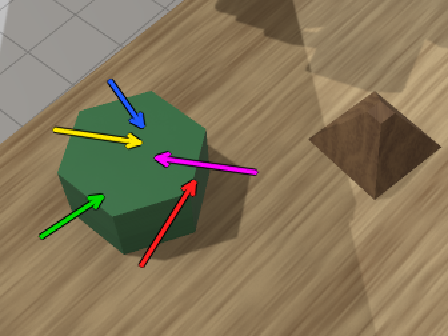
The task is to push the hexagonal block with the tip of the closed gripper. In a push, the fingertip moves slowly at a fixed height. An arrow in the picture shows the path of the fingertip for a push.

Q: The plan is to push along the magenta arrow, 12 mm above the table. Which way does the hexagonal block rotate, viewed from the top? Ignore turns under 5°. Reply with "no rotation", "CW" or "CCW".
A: CCW
